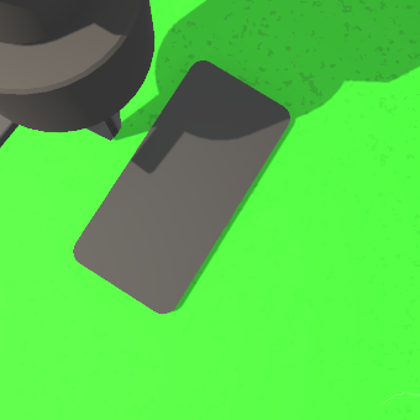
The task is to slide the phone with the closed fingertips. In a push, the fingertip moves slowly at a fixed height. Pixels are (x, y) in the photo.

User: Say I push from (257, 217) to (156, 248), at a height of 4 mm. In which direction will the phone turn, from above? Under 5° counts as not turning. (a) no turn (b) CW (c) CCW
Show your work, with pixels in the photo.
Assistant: In the photo, it goes mostly left.
The center of mass is at (183, 184).
The push's line passes below the center of mass.
Pushing left, below the center of mass, turns it clockwise.
Answer: b
